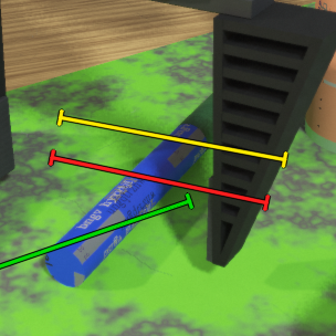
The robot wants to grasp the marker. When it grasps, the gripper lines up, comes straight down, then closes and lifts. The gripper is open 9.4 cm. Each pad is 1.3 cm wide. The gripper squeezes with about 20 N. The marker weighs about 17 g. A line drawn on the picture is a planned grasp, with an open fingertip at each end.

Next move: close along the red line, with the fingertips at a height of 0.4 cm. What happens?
It's held firmly, and lifts cleanly.
